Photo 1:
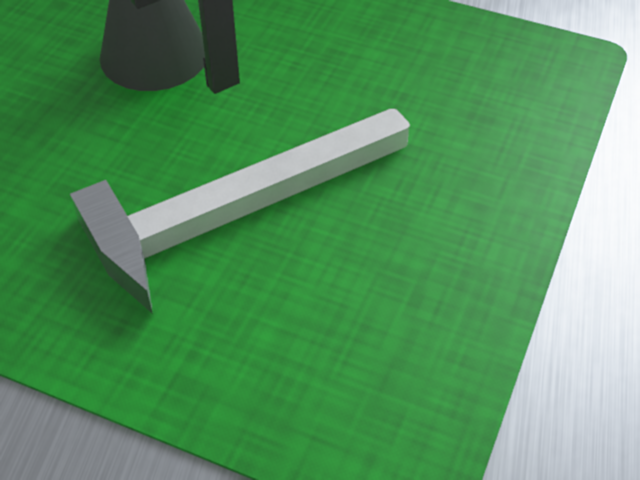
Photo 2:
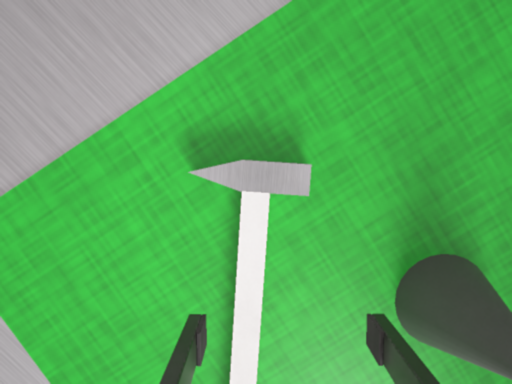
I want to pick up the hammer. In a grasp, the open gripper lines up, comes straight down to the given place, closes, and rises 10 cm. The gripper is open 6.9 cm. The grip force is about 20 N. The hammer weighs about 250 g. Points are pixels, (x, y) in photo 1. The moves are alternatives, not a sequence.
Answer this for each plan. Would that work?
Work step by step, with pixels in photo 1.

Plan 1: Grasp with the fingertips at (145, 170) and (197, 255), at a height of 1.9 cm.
Way in: clear.
Between the pads: nothing. They close 0.4 cm short of it.
Answer: No

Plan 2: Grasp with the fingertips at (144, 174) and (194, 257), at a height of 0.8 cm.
Way in: clear.
The fingers overlap it by 0.7 cm from their tips.
Width at the pads: 1.9 cm
Once gripped, the pads press on it head-on.
Weight: about 250 g
Center of mass: (134, 231), 2.1 cm horizontally from the middle of where it's gripped
The pads can hold that.
Answer: Yes

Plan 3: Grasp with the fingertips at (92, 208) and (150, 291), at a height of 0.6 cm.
Way in: a finger hits the hammer at (76, 196).
Answer: No

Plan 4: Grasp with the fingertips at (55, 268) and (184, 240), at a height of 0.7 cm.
Way in: a finger hits the hammer at (183, 222).
Answer: No

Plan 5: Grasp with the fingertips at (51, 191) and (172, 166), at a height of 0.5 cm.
Way in: clear.
Between the pads: nothing. They close 0.8 cm to the side of it.
Answer: No
